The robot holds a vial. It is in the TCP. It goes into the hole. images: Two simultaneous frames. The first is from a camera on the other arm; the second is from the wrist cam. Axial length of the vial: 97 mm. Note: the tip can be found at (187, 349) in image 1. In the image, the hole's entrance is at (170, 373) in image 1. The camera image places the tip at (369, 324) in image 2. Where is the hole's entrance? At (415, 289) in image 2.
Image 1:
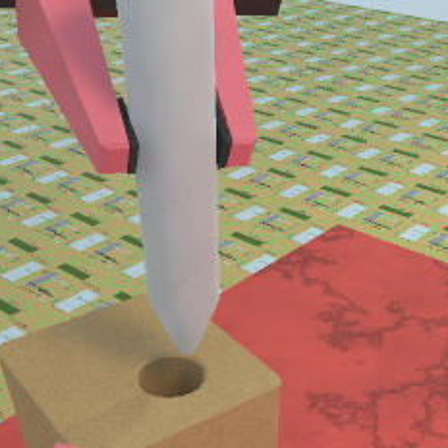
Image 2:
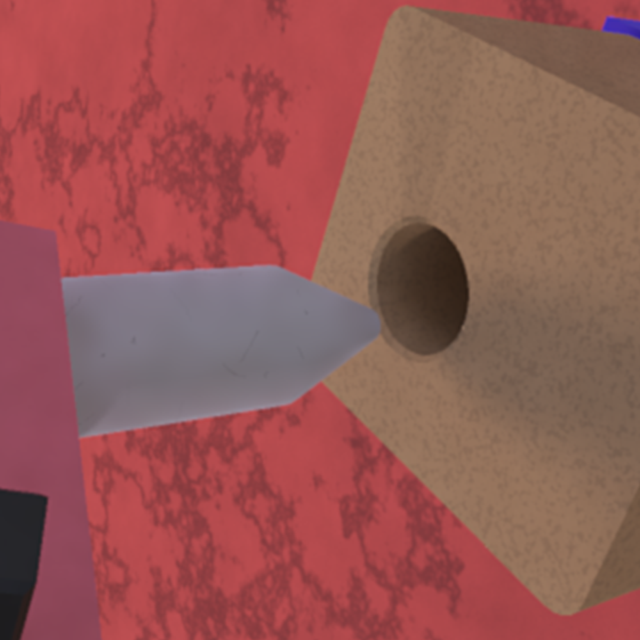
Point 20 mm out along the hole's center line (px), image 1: (165, 315)
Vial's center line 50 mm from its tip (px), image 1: (176, 176)
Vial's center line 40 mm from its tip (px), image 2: (128, 351)
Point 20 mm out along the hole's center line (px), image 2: (309, 298)
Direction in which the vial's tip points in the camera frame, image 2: [0.81, -0.03, 0.58]
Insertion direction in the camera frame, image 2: [0.81, -0.03, 0.58]
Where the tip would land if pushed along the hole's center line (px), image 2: (402, 321)
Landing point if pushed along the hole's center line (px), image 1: (188, 367)
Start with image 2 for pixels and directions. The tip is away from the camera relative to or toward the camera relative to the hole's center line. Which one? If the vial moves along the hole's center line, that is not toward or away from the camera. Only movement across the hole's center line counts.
Away
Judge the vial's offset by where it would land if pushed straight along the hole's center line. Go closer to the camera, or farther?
Closer.
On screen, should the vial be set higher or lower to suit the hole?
higher
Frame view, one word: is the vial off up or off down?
down
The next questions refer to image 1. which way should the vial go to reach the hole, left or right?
left
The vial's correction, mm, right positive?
-5.3 mm
